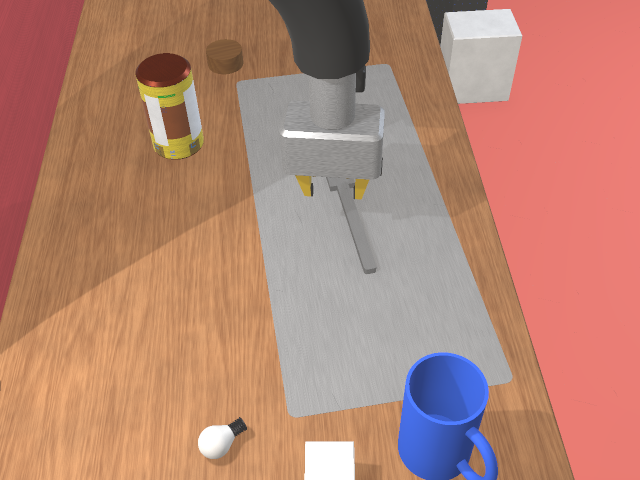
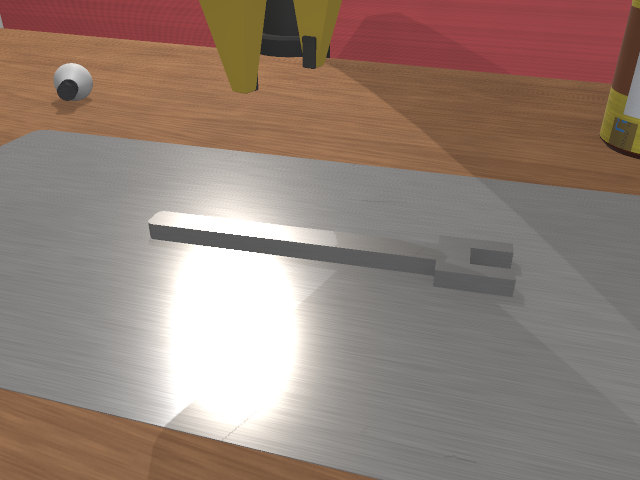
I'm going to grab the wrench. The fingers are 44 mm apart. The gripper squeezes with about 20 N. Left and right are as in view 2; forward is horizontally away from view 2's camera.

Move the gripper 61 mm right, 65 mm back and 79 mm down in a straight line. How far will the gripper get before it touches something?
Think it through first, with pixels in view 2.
Path of the gripper's tip: [282, 78] to [423, 305]
Height above the table: 72 mm to -8 mm
After 103 mm, a finger hits the wrench at [440, 235].
Answer: About 103 mm
